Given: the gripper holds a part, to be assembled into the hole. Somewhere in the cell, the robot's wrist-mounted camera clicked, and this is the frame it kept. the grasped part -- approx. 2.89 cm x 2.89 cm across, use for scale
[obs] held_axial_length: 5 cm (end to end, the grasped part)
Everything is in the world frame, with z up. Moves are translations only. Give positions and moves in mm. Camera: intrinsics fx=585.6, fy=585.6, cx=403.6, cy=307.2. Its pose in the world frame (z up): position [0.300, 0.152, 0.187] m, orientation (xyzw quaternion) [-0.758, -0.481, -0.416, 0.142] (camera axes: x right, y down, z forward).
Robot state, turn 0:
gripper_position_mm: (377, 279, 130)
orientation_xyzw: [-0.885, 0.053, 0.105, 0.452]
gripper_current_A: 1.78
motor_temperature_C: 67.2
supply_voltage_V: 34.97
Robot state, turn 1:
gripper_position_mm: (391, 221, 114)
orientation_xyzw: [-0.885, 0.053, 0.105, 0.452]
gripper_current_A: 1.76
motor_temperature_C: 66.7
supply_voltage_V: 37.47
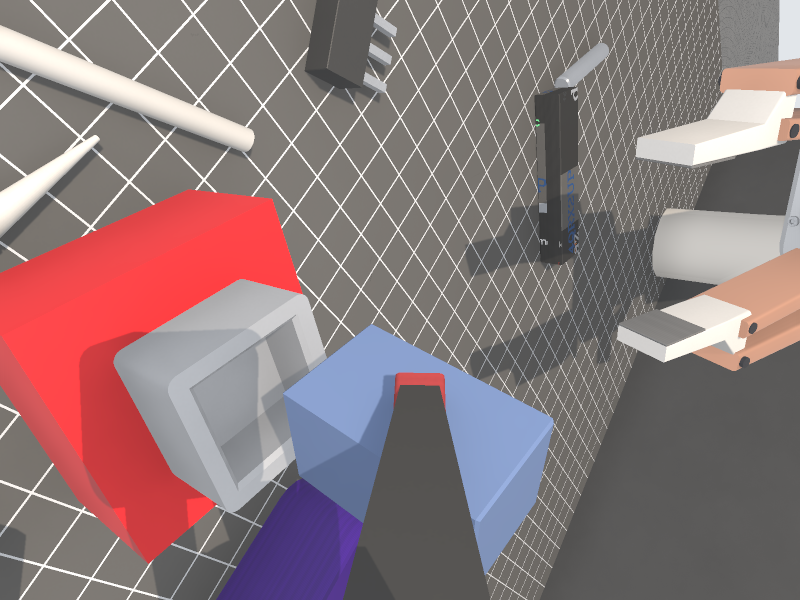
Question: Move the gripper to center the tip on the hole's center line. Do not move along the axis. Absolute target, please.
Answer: (394, 215, 114)
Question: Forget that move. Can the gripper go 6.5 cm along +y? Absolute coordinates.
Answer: (391, 286, 114)
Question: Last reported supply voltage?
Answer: 37.47 V
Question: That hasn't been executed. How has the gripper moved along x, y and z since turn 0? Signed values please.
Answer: (14, -58, -16)
